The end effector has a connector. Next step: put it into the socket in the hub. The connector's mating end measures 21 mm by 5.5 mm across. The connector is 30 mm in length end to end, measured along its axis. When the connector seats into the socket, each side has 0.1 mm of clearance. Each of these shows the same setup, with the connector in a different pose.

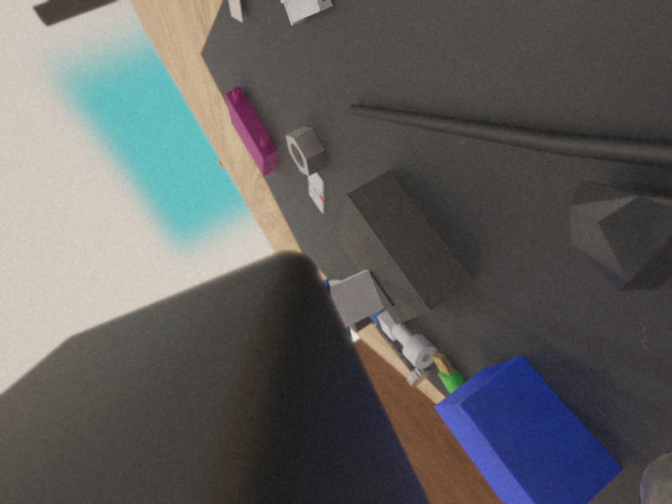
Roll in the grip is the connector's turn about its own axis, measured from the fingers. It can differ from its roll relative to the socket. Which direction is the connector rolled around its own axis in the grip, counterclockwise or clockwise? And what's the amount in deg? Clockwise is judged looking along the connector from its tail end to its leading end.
15 deg counterclockwise

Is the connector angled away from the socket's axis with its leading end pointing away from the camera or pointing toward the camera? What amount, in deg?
4 deg away

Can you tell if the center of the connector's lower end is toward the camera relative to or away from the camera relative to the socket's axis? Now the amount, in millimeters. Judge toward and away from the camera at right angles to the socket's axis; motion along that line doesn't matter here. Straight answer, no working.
0.7 mm toward

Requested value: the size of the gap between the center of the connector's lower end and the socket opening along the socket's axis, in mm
3.5

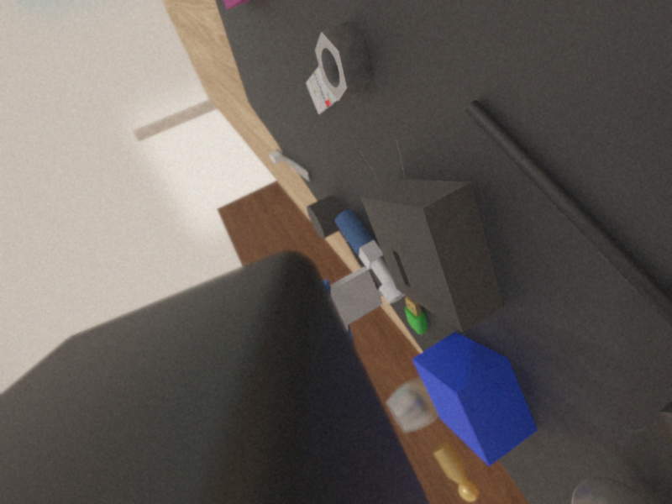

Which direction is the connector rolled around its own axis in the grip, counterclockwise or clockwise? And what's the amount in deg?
0 deg

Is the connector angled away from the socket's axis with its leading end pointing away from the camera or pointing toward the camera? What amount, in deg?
0 deg

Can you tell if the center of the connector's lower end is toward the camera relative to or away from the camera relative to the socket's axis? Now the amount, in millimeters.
0.0 mm

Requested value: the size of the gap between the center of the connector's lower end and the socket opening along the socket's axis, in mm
17.1

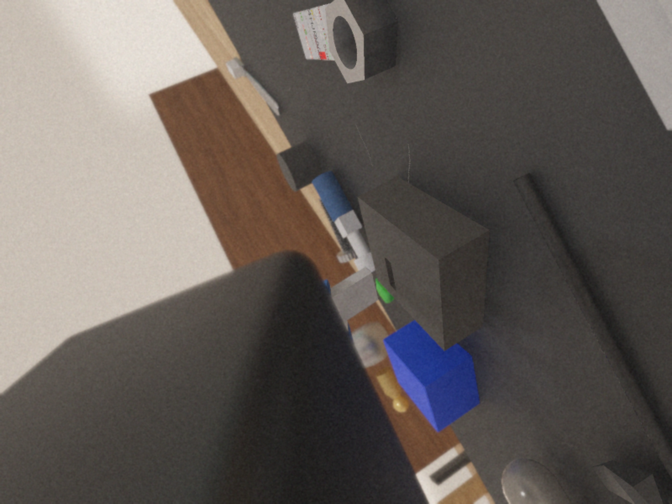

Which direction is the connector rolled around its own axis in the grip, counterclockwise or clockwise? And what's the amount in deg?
21 deg clockwise

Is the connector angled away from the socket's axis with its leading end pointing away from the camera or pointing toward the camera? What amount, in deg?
2 deg away

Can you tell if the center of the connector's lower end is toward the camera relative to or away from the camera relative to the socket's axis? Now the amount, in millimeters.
2.0 mm away

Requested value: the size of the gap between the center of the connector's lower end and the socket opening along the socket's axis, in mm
10.0

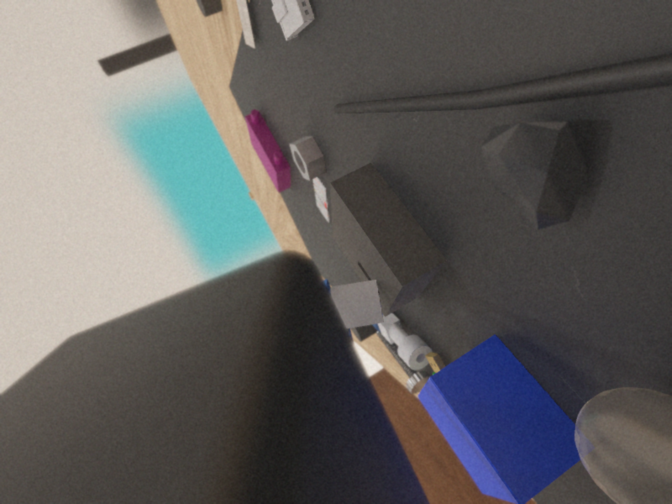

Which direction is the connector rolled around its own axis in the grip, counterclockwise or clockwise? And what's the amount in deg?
27 deg counterclockwise

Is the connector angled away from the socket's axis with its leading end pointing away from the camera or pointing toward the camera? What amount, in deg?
5 deg toward

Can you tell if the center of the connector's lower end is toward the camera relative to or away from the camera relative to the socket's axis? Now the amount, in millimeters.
11.0 mm toward

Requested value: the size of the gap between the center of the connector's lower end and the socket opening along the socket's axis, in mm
3.9

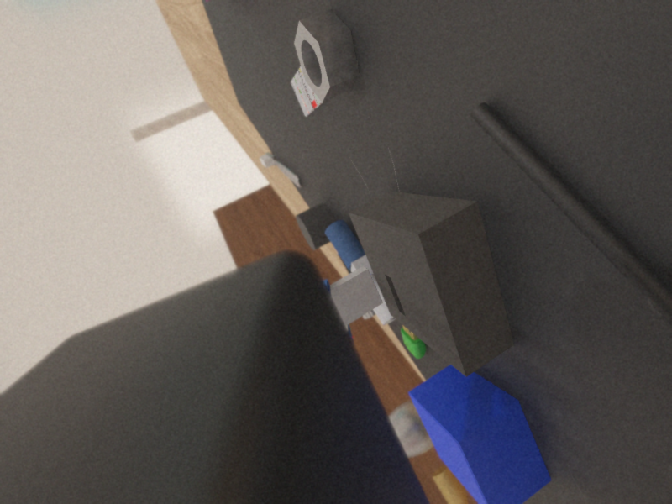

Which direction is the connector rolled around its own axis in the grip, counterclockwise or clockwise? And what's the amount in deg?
0 deg

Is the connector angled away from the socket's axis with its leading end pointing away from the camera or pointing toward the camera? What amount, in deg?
2 deg toward

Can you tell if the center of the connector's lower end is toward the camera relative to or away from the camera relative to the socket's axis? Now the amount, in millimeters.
17.7 mm away

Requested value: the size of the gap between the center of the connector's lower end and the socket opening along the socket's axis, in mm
1.5

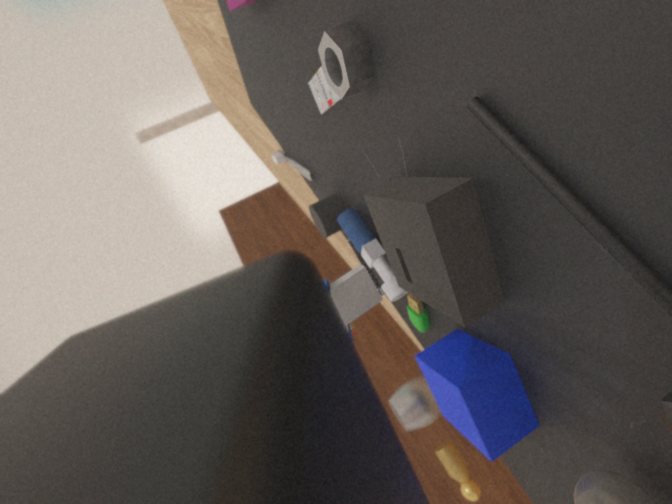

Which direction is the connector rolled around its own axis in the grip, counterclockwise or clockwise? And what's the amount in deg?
0 deg

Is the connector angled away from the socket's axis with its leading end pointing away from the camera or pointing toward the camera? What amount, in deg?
3 deg toward

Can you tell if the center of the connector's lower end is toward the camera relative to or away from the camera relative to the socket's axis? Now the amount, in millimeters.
2.2 mm toward

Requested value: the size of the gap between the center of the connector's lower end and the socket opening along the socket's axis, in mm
19.6

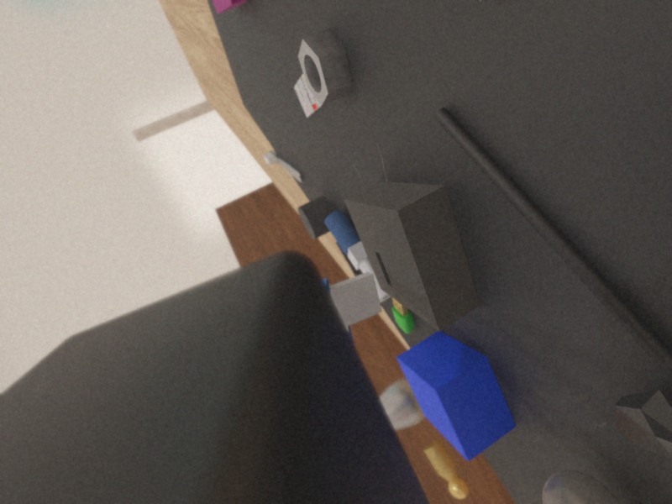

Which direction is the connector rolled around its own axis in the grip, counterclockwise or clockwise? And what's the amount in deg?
4 deg counterclockwise

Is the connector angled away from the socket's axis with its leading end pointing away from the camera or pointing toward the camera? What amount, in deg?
7 deg away

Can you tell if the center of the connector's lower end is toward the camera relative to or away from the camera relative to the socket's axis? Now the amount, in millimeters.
2.4 mm toward

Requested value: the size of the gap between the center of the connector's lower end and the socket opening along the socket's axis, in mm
10.6
